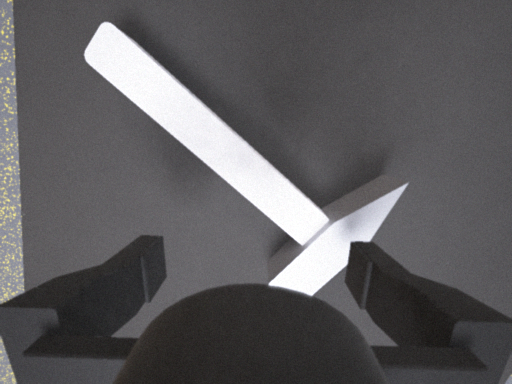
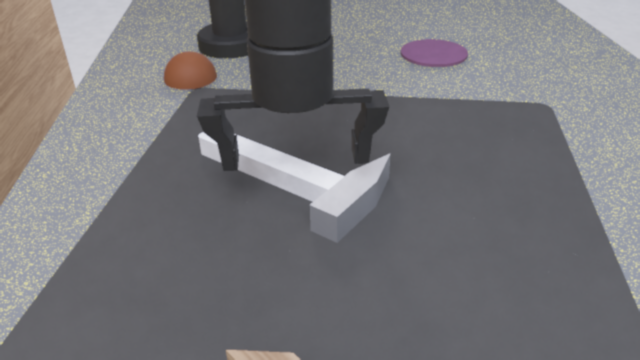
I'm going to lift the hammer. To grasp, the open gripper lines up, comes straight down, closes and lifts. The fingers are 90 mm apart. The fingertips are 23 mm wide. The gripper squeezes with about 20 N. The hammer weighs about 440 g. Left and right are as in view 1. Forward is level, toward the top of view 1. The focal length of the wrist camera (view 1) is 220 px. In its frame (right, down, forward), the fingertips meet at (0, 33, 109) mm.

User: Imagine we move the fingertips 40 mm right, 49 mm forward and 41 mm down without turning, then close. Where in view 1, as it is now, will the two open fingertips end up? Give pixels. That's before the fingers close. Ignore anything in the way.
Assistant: (249, 150) and (395, 153)

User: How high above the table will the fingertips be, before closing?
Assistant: 7 mm

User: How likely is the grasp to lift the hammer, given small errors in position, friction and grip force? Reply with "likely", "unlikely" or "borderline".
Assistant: unlikely

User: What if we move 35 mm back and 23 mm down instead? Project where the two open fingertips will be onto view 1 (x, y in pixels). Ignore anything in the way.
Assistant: (185, 285) and (327, 289)

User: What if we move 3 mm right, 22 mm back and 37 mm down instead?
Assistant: (195, 256) and (327, 260)

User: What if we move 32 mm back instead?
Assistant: (171, 309) and (340, 314)
